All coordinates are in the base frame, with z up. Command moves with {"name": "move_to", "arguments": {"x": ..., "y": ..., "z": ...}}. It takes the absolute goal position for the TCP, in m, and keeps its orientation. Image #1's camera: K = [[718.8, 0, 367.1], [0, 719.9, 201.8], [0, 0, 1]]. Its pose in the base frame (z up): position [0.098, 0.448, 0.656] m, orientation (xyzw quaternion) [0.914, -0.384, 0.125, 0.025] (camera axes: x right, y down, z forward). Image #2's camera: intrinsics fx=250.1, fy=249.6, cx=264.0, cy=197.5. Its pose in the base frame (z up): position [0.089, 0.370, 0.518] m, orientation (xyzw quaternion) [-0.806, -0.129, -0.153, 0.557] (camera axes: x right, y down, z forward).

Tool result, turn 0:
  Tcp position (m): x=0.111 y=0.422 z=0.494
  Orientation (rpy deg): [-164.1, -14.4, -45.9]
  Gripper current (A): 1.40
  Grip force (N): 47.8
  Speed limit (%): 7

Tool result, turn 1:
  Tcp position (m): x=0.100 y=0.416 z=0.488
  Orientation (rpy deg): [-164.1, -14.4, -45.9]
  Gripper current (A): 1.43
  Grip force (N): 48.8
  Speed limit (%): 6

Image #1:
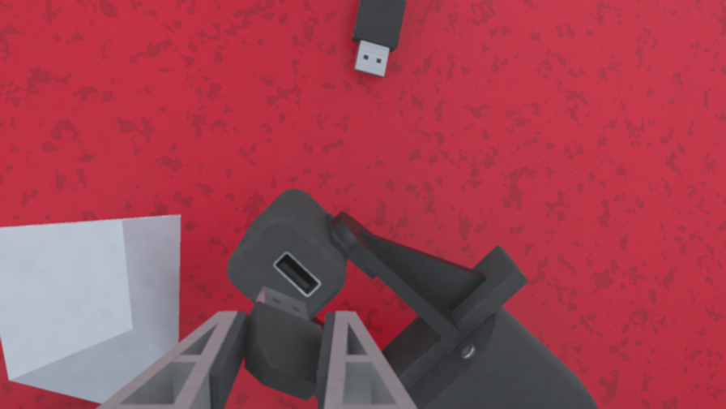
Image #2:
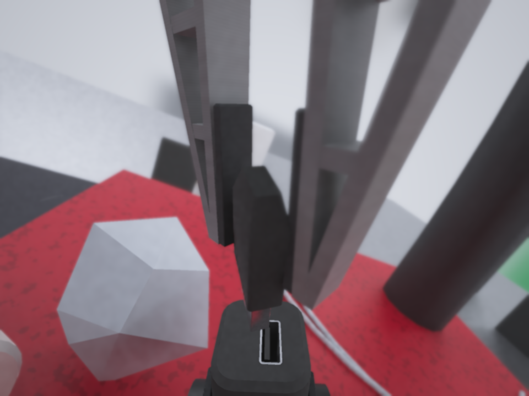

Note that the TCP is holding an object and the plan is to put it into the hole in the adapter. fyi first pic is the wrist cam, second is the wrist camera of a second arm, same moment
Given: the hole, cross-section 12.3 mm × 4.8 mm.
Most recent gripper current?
1.43 A
